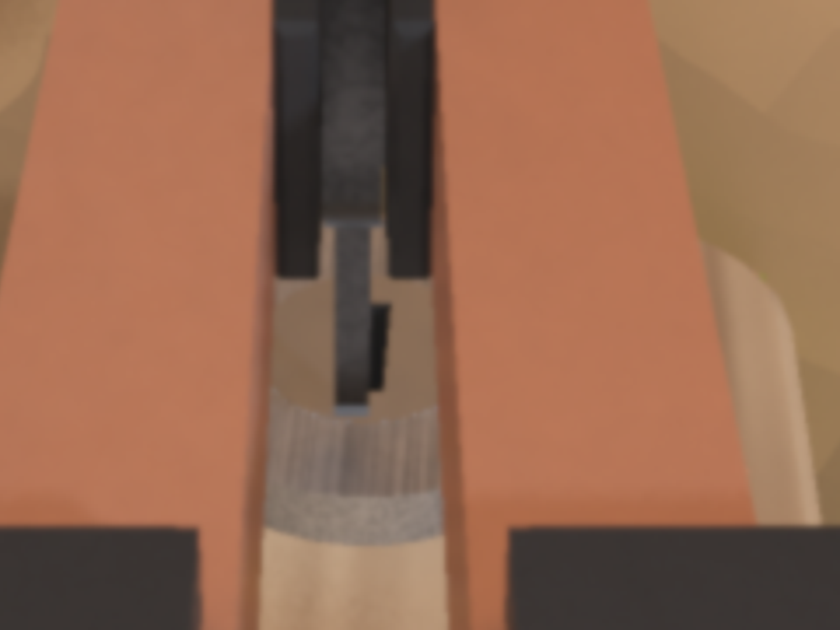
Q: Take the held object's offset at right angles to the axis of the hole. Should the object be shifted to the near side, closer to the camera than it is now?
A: No
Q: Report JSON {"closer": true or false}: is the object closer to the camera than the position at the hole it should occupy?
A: {"closer": true}
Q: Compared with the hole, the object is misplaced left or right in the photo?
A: Left
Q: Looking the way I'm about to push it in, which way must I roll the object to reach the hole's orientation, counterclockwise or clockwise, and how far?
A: Clockwise, 4°.
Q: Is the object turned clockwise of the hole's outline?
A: No.
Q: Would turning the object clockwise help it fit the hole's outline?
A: Yes.
